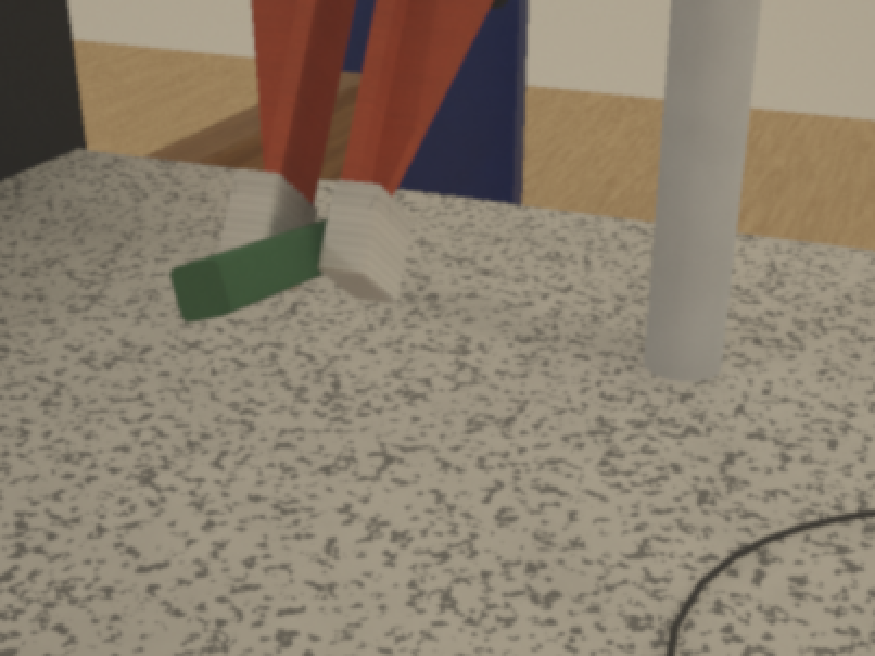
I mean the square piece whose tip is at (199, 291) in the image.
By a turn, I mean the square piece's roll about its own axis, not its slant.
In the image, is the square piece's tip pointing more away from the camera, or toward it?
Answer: toward

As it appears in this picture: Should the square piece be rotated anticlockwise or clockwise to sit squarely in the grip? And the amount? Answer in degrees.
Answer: clockwise, 17°
